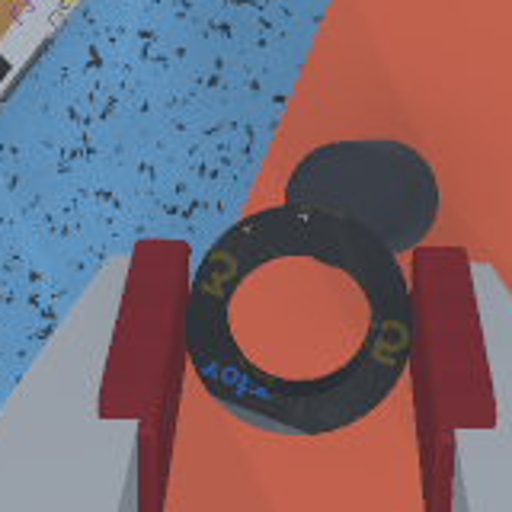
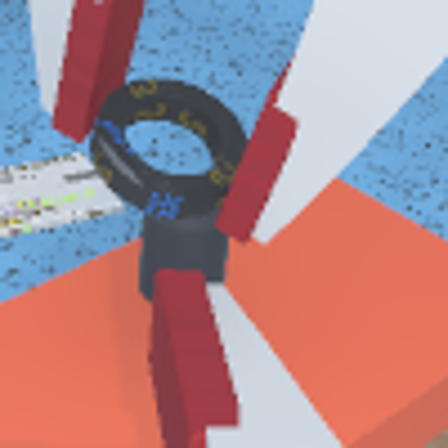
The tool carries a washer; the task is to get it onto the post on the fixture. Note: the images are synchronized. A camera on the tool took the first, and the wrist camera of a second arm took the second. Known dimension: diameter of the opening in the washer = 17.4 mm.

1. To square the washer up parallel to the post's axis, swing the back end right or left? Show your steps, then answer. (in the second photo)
Leading end at (165, 157)
10 mm back along its center line: (180, 119)
If it were straight, that would be at (168, 107)
The difference has a component of 13.1 px right
At about 5.9 px/mm, that's 13.1 / 5.9 = 2.2 mm
Its back end leans asin(2.2 / 10) = 13° that way, so its leading end points left
Answer: left

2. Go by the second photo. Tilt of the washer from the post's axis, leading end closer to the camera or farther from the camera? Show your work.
If it were straight, the washer would be seen about 58° from end-on
It's seen about 43° from end-on
Its back end leans 58 - 43 = 15° closer to the camera, so its leading end points farther from the camera
Answer: farther

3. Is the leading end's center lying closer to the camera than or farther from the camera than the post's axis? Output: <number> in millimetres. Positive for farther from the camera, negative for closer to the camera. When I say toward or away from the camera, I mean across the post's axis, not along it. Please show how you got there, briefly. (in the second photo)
The second photo: leading end at (165, 157), post at (188, 196)
The first photo: leading end at (299, 311), post at (339, 205)
Let g be the gap along the axis, d the offset away from the second photo's camera, and s the offset to the right in the second photo
s ≈ -4.8 mm
In the second photo it looks 6.4 mm out along the axis: 0.83 g + 0.55 d + 0.01 s = 6.4
In the first photo it looks 11.5 mm across the axis (down is positive): -0.99 d - 0.13 s = 11.5
Solving: g = 15.0 mm, d = -11.0 mm
Answer: -11.0

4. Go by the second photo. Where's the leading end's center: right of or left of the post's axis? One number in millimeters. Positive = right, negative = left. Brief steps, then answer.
Leading end at (165, 157), post at (188, 196)
Gap along the axis ≈ 15.0 mm
Pushed straight on, it lands at (160, 228)
Its miss has a component of 26.0 px left
Scale that way ≈ 5.47 px/mm
Offset = 26.0 / 5.47 = 4.8 mm
Answer: -4.8
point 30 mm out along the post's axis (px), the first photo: (263, 222)
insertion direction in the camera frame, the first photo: [0.32, 0.02, 0.95]
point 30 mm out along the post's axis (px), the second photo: (199, 53)
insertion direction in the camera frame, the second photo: [0.01, 0.86, 0.50]
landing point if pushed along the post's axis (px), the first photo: (335, 297)

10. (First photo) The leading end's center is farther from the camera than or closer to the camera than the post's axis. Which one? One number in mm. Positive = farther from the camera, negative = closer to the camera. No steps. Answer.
4.3

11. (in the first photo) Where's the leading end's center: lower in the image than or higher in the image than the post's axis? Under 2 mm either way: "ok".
lower
